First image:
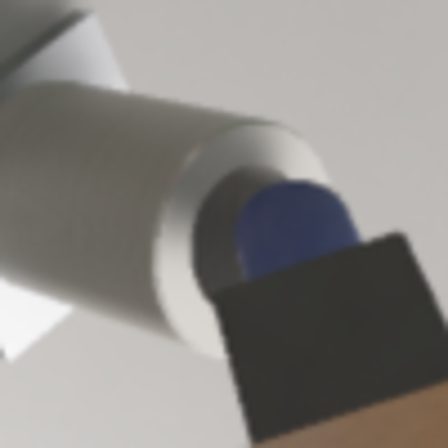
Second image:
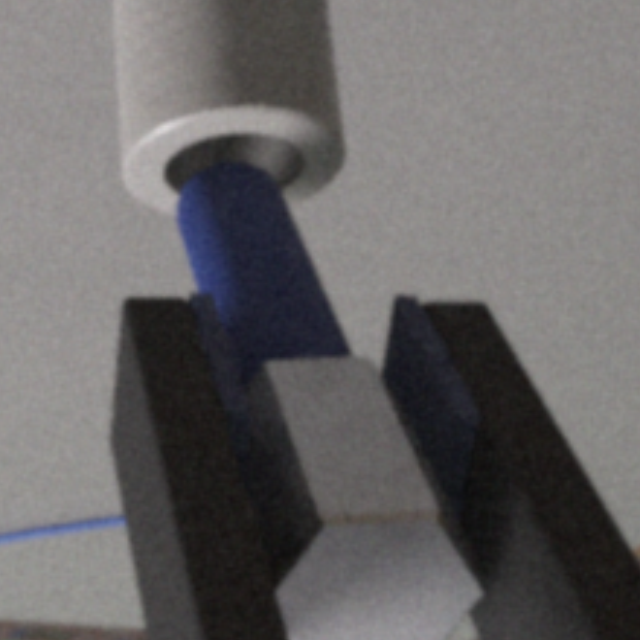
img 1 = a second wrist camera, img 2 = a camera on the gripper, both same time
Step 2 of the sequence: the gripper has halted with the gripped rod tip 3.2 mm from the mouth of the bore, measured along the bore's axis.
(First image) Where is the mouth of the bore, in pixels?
[249, 240]
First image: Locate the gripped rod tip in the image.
[293, 233]
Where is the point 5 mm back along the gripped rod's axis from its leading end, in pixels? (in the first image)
[303, 259]
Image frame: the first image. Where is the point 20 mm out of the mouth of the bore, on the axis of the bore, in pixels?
[408, 284]
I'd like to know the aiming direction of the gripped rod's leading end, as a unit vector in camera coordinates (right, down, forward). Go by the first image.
[0.02, -0.49, 0.87]
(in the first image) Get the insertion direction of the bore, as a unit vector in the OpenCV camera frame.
[-0.52, -0.22, 0.83]
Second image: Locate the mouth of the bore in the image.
[233, 169]
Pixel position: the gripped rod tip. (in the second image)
[229, 209]
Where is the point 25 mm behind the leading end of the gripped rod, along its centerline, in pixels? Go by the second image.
[276, 334]
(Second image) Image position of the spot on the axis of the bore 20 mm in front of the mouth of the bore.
[249, 351]
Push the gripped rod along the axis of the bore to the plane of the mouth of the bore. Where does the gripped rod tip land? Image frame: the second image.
[227, 182]
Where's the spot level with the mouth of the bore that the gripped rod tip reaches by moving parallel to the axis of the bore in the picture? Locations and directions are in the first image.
[269, 227]
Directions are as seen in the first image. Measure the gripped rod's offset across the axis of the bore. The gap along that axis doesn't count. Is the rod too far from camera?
Yes
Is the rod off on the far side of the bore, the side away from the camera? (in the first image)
Yes
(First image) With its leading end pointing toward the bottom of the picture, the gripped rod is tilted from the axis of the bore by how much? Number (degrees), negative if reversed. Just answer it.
-23
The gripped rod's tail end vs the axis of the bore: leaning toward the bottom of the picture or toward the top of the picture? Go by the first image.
down
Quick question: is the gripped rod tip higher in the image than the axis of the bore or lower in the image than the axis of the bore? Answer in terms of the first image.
higher
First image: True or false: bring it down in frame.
True
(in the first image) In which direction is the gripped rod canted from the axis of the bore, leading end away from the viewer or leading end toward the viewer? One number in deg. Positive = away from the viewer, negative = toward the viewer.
27
